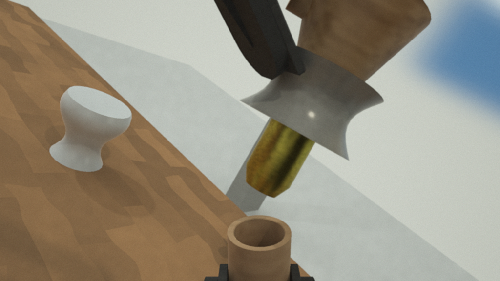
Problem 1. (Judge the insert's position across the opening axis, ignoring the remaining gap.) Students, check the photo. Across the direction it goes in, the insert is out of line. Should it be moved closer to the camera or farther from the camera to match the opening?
Closer
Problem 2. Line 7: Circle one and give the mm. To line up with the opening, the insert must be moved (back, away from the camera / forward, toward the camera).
Forward, toward the camera, 3.9 mm
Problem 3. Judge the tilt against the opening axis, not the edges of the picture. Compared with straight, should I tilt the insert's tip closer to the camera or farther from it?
Farther from the camera.
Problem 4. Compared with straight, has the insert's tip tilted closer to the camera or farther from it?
Closer to the camera.
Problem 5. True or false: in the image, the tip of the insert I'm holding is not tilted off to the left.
False
